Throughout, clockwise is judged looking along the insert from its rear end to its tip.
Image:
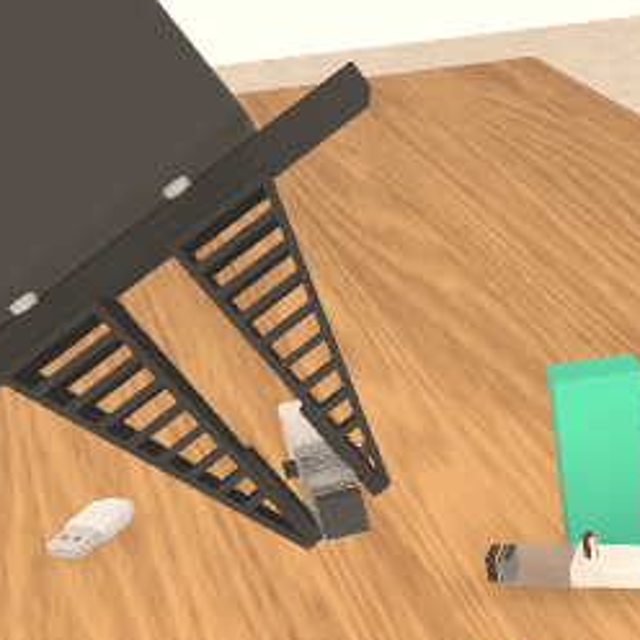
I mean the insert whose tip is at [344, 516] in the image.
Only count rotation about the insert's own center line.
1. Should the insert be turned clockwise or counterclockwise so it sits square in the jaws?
Clockwise
